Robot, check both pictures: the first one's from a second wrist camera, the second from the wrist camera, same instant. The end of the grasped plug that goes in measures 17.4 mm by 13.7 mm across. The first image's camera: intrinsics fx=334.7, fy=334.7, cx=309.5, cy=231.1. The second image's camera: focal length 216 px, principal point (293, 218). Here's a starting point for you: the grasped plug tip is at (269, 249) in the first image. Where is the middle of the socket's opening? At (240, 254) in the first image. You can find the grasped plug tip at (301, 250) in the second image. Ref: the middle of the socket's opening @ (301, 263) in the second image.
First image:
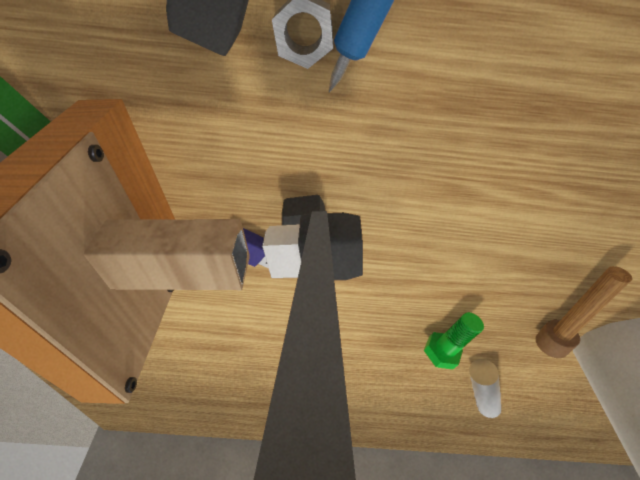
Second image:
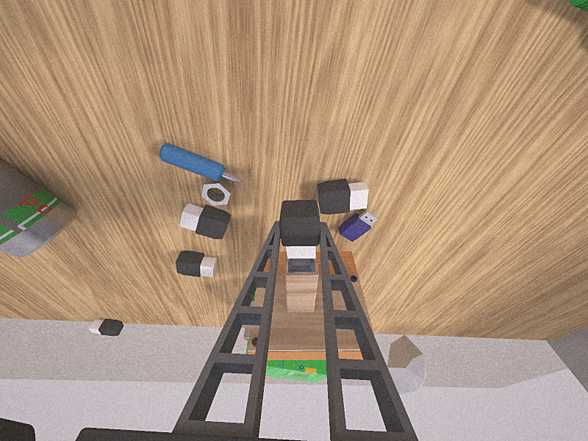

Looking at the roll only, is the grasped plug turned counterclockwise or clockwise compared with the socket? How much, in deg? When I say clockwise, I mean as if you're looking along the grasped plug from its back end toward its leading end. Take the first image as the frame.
Clockwise, 3 degrees
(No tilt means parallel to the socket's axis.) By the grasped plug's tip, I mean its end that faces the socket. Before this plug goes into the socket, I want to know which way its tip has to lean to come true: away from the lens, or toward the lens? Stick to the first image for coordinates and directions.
Toward the lens
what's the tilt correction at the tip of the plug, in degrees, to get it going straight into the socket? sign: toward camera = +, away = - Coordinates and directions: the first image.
+3°
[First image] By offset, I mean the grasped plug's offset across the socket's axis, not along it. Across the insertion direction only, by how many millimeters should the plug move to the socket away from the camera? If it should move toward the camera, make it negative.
-2 mm
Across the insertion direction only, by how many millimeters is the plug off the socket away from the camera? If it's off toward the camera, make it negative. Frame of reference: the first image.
+2 mm
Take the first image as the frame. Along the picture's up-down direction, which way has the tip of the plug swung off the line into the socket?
Downward
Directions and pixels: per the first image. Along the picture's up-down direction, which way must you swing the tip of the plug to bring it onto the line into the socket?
Upward
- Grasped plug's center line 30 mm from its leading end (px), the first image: (348, 246)
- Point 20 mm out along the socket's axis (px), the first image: (293, 255)
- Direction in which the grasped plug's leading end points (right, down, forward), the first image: [-0.99, 0.05, 0.11]
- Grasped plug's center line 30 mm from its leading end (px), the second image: (299, 215)
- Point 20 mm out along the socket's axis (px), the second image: (302, 243)
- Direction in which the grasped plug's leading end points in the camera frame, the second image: [0.06, 0.74, 0.67]
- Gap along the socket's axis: 11 mm
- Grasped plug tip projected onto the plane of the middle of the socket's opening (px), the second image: (301, 260)
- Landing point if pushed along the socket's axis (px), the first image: (242, 249)
